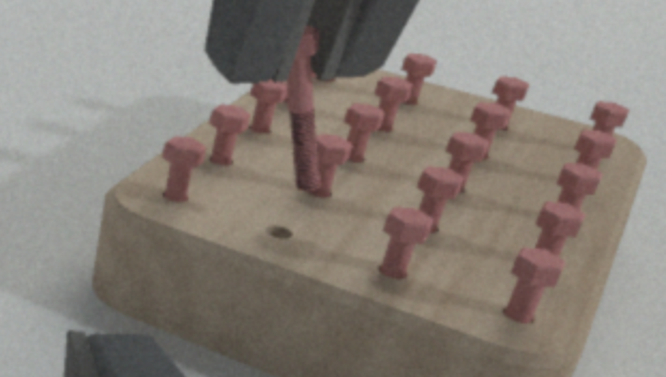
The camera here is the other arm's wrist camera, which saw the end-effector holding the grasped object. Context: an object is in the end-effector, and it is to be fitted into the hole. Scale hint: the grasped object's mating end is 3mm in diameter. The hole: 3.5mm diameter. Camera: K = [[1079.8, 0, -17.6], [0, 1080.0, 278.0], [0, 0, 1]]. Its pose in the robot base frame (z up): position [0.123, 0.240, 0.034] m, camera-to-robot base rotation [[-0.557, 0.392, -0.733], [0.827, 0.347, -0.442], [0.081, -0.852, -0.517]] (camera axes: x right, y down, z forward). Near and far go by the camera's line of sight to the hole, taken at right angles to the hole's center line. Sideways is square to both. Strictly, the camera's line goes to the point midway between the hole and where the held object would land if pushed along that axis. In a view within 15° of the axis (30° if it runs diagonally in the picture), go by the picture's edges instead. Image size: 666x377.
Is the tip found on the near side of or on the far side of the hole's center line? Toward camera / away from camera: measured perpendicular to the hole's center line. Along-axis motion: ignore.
Far side
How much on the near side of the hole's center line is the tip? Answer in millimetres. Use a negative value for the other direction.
-1.4
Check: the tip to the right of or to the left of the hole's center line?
Right
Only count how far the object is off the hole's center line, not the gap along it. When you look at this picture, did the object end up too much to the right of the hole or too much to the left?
right
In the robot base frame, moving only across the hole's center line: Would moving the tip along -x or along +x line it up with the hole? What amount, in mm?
+x, 1.9 mm
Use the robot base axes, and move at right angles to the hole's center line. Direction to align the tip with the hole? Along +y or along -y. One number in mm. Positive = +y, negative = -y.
-1.6
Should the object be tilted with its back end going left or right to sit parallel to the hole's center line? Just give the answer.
Right
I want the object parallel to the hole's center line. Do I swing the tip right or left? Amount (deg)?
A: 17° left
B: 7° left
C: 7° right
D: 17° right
A
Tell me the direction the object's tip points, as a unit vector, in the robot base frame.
[-0.13, 0.27, -0.95]
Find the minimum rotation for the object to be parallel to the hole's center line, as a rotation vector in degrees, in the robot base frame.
[-16, -7, 0]
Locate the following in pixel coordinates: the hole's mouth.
[279, 232]
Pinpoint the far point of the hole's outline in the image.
[280, 226]
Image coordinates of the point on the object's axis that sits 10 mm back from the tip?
[301, 110]
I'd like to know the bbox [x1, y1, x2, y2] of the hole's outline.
[265, 225, 293, 238]
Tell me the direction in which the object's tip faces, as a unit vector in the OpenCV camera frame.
[0.22, 0.86, 0.47]
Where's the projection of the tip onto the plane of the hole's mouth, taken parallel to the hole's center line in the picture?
[296, 230]
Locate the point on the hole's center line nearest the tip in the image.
[290, 187]
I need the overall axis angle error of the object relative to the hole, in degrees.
17°
